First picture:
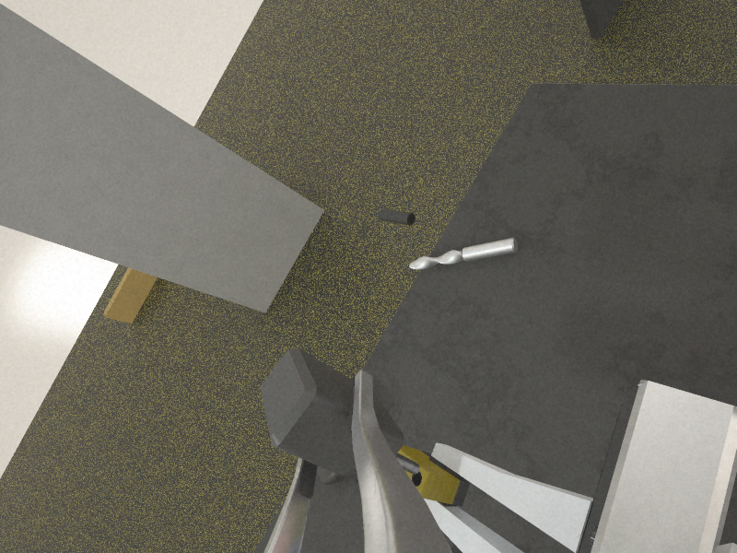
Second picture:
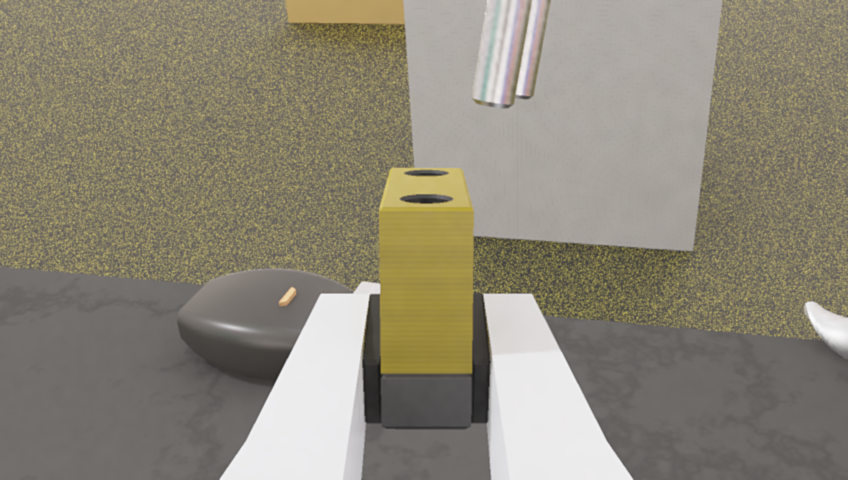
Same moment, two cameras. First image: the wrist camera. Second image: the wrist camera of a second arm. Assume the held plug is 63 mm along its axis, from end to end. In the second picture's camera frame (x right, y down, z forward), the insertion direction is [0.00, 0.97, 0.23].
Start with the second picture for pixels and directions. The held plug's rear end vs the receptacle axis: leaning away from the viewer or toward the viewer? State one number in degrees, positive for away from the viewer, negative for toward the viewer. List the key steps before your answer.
If it were straight, the held plug would be seen about 86° from end-on
It's seen about 86° from end-on
Its rear end leans 86 - 86 = 0°
Final answer: 0

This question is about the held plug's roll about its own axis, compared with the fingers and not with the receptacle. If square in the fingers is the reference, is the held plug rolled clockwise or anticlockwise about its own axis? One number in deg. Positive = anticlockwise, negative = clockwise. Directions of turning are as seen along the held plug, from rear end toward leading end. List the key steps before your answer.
Across its leading end, its midline runs from [486, 97] to [523, 104]
Square in the fingers, that would run from [487, 97] to [521, 104]
So it's rolled about 17° anticlockwise
Final answer: 17

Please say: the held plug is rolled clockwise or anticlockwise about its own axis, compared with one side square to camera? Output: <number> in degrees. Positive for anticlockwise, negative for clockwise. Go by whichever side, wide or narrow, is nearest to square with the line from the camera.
-7

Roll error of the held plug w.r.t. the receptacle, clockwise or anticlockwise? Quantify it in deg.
clockwise, 13°

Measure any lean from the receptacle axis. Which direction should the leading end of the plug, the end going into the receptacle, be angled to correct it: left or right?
right

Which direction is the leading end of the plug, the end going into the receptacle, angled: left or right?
left

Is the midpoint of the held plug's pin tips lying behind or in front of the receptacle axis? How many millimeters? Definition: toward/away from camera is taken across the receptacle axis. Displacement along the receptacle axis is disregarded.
in front, 9.4 mm

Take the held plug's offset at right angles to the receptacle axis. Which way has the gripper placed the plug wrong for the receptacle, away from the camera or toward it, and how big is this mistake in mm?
Toward the camera, 9.4 mm.
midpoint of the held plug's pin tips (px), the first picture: [405, 453]
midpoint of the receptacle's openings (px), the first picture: [404, 467]
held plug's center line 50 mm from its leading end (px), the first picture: [310, 404]
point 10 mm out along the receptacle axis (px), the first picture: [386, 463]
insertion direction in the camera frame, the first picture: [0.79, 0.42, 0.45]
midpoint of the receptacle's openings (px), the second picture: [426, 184]
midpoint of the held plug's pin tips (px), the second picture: [504, 101]
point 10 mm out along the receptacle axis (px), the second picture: [426, 104]
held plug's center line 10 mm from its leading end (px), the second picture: [520, 9]
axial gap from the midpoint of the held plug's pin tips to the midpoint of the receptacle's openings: 11.1 mm
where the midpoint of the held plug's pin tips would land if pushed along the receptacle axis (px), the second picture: [502, 199]
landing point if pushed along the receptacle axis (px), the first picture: [424, 458]

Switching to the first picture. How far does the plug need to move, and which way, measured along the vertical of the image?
5.6 mm toward the bottom

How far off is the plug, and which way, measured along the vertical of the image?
5.6 mm toward the top
